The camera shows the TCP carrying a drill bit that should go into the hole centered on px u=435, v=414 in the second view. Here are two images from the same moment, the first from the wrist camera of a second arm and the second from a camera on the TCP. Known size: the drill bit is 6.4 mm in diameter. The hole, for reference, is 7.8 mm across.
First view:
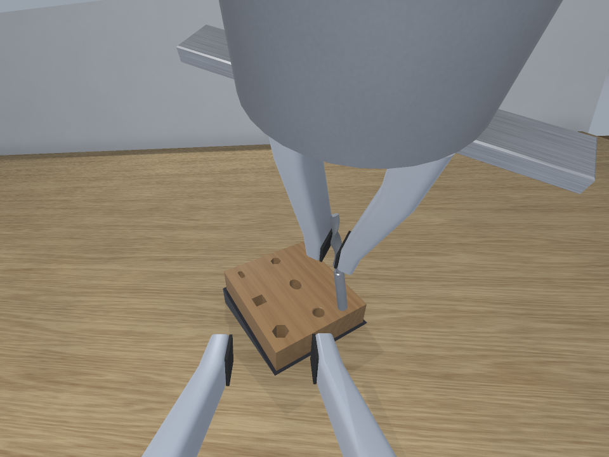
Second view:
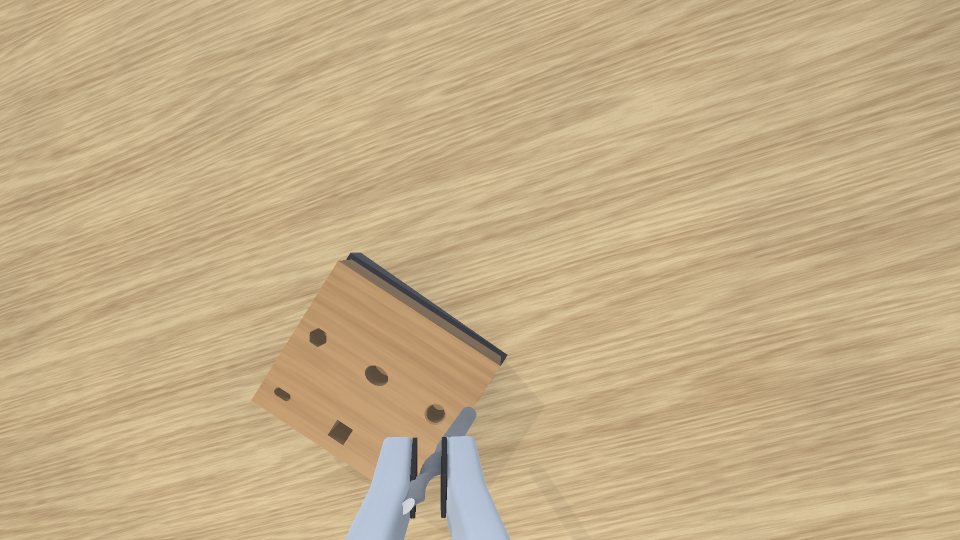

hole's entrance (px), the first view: (318, 311)
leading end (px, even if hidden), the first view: (342, 307)
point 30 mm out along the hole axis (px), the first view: (321, 279)
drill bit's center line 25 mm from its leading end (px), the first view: (339, 279)
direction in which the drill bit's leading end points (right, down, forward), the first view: [0.13, 0.82, 0.55]
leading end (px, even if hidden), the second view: (469, 413)
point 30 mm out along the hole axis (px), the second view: (423, 441)
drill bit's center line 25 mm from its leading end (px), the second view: (452, 438)
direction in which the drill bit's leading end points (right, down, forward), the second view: [0.22, -0.08, 0.97]
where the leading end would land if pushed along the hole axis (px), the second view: (470, 407)
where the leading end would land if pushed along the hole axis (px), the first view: (341, 316)
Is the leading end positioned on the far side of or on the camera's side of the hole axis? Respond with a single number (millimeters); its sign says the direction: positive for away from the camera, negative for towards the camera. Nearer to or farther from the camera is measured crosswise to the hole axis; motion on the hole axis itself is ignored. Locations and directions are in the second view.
-8
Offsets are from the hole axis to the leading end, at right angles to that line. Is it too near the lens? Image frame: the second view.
Yes
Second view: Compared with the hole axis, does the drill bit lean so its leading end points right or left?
right
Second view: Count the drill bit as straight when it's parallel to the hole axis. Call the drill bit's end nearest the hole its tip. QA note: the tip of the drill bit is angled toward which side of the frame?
Right
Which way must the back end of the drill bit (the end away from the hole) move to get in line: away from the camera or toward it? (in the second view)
Toward it
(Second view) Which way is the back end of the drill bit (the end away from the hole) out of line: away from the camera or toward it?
Away from the camera
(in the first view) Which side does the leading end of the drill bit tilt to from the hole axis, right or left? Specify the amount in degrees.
10° right
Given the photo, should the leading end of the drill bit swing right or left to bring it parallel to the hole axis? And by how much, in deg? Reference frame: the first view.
10° left
